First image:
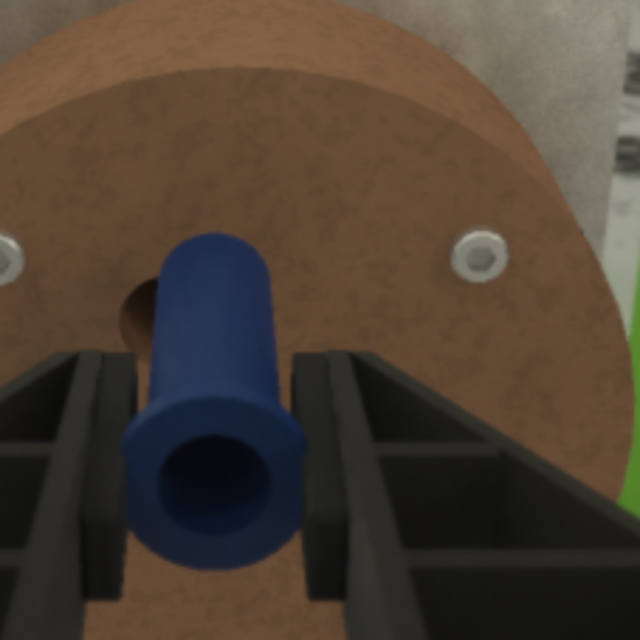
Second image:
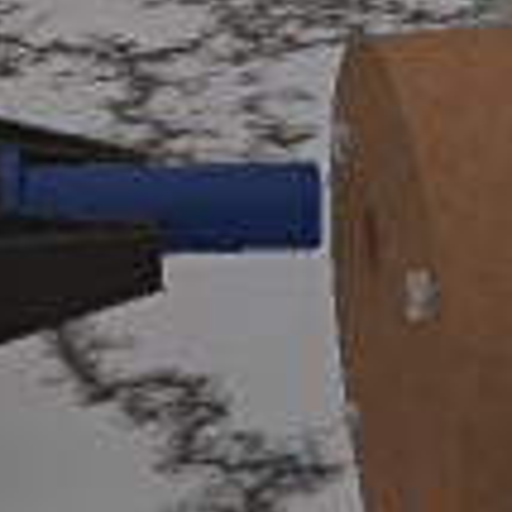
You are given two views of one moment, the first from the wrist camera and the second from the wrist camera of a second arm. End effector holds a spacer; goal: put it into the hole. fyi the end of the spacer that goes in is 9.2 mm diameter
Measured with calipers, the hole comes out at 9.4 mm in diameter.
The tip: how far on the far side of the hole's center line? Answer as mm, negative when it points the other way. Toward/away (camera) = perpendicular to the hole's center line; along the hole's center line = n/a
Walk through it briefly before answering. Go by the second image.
The second image: tip at (317, 205), hole at (372, 245)
The first image: tip at (214, 285), hole at (173, 323)
Let g be the gap along the axis, d the offset away from the second image's camera, and s the offset downward in the second image
s ≈ -4.9 mm
In the second image it looks 5.4 mm out along the axis: 0.99 g + 0.17 d = 5.4
In the first image it looks 3.3 mm across the axis (right is positive): -0.9 d + 0.43 s = 3.3
Solving: g = 6.5 mm, d = -6.0 mm
Answer: -6.0

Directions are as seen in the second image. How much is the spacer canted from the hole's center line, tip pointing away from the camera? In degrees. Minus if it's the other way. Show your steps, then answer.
If it were straight, the spacer would be seen about 82° from end-on
It's seen about 81° from end-on
Its rear end leans 82 - 81 = 1° towards the camera, so its tip points away from the camera
Answer: 1

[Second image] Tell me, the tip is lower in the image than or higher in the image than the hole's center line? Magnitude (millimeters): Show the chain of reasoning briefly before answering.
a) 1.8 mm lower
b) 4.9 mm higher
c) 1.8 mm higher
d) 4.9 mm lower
Tip at (317, 205), hole at (372, 245)
Gap along the axis ≈ 6.5 mm
Pushed straight in, it lands at (377, 199)
Its miss has a component of 45.7 px up in the image
Scale that way ≈ 9.42 px/mm
Offset = 45.7 / 9.42 = 4.9 mm
Answer: b

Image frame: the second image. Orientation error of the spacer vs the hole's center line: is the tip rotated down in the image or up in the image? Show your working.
Tip at (317, 205)
20 mm back along its center line: (126, 211)
If it were straight, that would be at (128, 225)
The difference has a component of 14.4 px up in the image
At about 9.95 px/mm, that's 14.4 / 9.95 = 1.4 mm
Its rear end leans asin(1.4 / 20) = 4° that way, so its tip points down in the image
Answer: Down

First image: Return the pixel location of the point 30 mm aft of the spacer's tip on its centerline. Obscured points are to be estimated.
(214, 467)

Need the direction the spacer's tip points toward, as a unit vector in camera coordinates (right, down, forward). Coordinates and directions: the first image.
[0.00, -0.37, 0.93]

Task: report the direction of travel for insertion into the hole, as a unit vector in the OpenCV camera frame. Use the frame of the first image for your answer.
[-0.02, -0.44, 0.90]

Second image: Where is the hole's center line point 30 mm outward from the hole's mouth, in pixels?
(102, 275)

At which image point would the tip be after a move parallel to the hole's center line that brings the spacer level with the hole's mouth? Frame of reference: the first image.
(213, 251)

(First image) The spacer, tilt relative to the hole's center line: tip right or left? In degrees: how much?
Right, 1°

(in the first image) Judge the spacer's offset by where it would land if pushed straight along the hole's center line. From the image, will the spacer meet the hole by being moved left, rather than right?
Yes

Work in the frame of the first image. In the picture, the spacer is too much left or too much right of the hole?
Too much right
